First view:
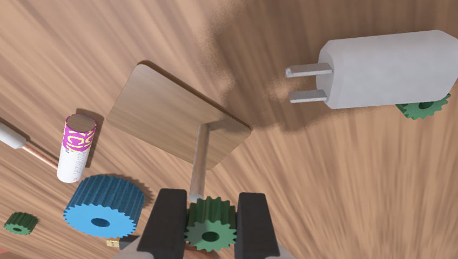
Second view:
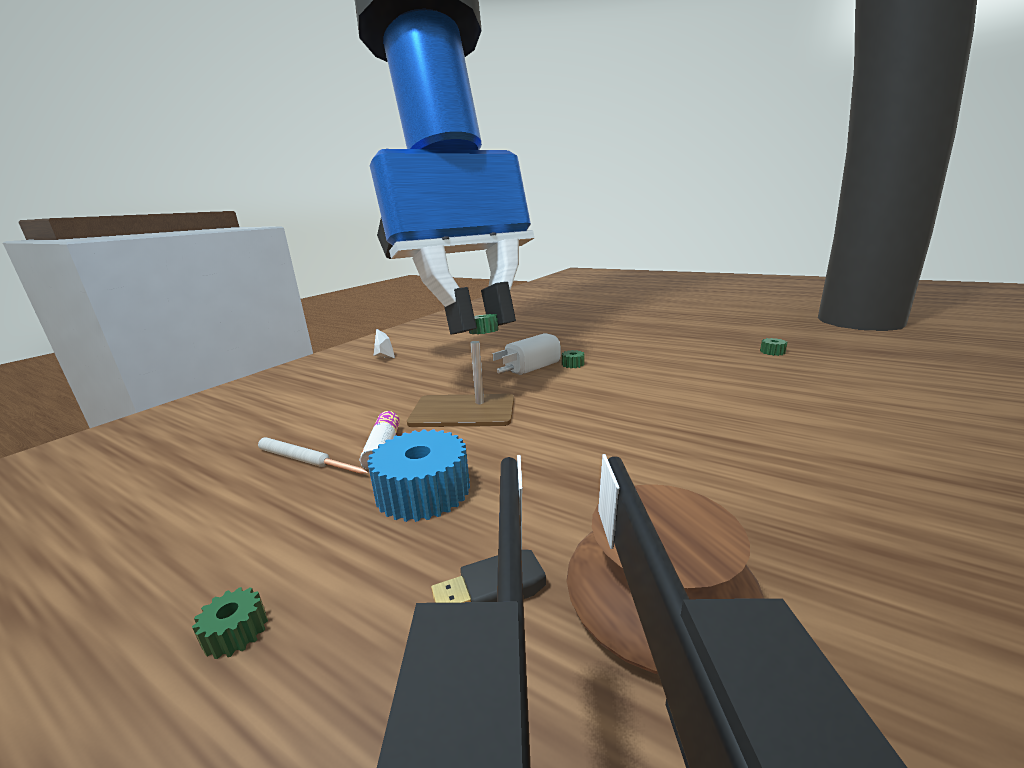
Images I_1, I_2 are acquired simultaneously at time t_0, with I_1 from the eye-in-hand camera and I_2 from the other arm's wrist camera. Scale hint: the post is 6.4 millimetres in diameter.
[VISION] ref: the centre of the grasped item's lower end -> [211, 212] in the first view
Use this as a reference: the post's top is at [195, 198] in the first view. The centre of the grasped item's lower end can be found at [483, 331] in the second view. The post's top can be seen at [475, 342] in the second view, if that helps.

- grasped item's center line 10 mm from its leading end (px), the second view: [482, 317]
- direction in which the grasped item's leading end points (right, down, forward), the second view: [0.10, 0.95, 0.28]
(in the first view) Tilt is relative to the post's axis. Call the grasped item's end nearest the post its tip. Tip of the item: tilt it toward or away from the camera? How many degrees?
Toward, 7°
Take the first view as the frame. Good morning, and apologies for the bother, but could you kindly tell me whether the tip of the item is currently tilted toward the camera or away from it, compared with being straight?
Away
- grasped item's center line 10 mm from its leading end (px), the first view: [210, 235]
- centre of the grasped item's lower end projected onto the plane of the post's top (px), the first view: [212, 199]
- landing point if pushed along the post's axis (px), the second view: [484, 340]
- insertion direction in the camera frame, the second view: [0.04, 0.92, 0.39]
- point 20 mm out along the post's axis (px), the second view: [472, 313]
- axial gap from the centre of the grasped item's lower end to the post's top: 6.2 mm
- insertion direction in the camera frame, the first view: [0.00, -0.66, 0.76]
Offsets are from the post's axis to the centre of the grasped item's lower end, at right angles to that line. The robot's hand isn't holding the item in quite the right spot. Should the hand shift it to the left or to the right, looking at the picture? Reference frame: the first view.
It should shift it to the left.
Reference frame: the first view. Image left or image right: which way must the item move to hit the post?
Image left
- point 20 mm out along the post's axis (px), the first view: [189, 246]
